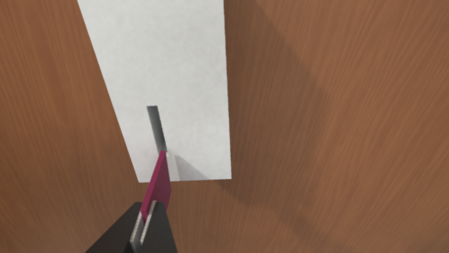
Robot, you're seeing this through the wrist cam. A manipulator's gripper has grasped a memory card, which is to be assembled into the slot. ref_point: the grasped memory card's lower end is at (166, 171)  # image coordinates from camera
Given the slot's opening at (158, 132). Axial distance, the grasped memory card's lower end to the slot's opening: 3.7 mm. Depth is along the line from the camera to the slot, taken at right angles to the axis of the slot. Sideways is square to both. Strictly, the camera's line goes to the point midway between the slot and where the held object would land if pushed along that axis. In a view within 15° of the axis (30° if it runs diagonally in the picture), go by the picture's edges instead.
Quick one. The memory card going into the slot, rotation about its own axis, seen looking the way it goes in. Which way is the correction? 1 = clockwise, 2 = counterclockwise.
2
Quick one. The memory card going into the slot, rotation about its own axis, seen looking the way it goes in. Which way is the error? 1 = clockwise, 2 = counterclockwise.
1
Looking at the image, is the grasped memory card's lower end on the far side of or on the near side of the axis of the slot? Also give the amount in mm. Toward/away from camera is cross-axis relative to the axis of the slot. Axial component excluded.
Far side, 17 mm
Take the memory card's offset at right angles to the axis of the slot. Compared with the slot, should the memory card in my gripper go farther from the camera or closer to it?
It should go closer to the camera.
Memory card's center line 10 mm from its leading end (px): (161, 187)
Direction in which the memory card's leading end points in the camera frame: [0.00, -0.53, 0.85]
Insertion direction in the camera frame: [-0.01, -0.56, 0.83]
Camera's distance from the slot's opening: 11.3 cm
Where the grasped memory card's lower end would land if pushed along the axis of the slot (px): (167, 165)
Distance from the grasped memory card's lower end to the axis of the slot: 19 mm
